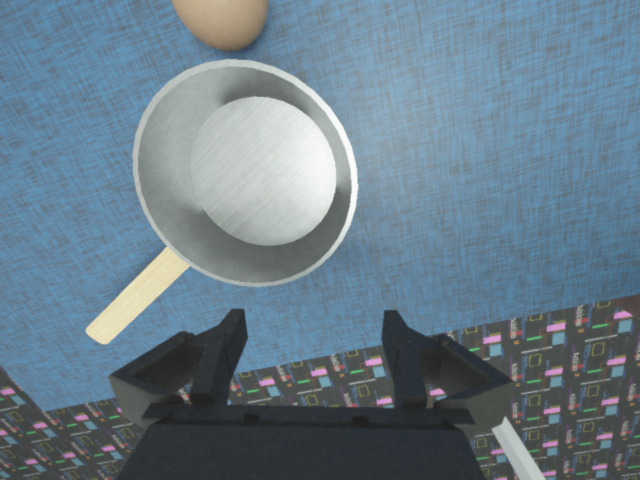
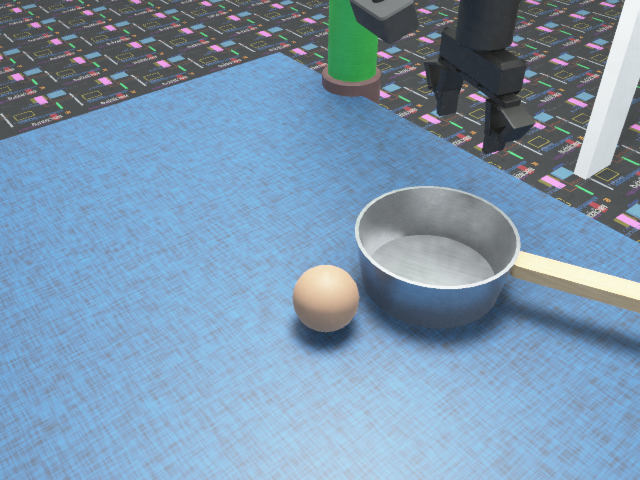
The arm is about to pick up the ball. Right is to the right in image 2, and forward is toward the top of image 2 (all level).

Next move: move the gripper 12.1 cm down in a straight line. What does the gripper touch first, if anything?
The pan
